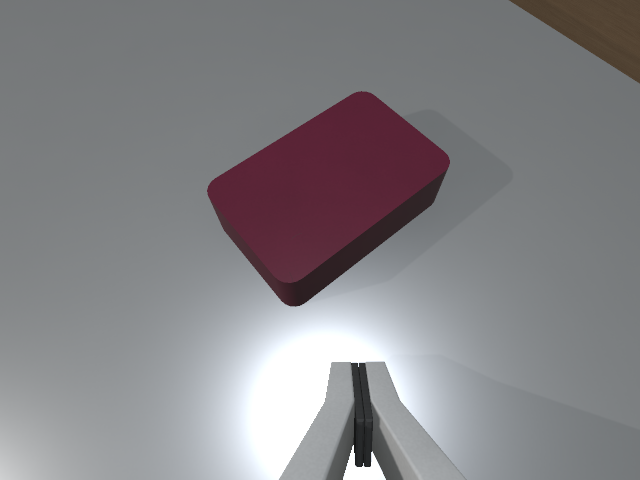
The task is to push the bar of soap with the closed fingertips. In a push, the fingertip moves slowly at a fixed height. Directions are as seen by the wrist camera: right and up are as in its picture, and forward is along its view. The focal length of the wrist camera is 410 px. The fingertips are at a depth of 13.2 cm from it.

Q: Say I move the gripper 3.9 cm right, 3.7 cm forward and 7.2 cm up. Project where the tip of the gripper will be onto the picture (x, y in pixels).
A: (442, 178)

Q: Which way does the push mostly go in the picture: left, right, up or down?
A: up

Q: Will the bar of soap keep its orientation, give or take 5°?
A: No

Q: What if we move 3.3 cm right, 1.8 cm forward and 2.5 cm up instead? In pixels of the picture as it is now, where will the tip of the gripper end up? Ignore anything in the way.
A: (444, 298)
